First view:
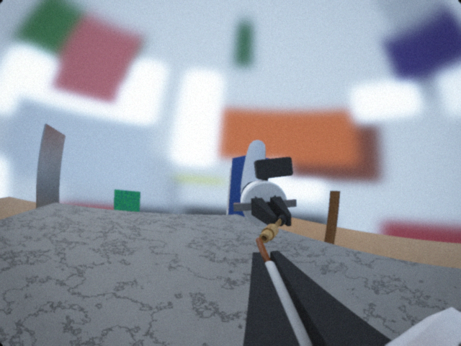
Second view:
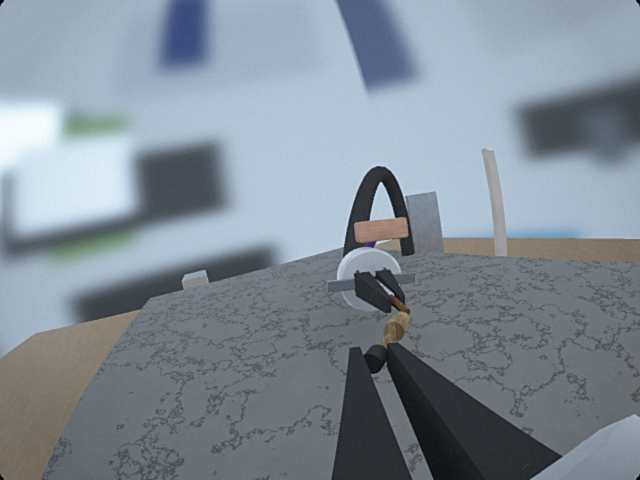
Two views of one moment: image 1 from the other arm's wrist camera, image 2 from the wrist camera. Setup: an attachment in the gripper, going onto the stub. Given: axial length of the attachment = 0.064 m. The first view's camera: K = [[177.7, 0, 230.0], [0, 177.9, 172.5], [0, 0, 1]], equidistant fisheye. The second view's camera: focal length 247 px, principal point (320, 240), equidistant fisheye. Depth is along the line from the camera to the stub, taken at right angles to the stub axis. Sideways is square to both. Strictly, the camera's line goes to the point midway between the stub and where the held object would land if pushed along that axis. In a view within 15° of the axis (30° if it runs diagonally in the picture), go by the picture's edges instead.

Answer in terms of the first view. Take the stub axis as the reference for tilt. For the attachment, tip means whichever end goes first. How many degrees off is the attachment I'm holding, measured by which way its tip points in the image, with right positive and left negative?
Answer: -29°
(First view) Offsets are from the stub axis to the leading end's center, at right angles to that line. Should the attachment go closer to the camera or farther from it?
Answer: Closer
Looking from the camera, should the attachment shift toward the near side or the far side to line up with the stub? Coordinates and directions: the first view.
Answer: Near side
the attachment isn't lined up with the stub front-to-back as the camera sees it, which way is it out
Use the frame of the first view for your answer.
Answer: back, away from the camera
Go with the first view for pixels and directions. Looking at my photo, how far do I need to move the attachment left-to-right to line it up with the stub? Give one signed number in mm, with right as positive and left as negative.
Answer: -5 mm
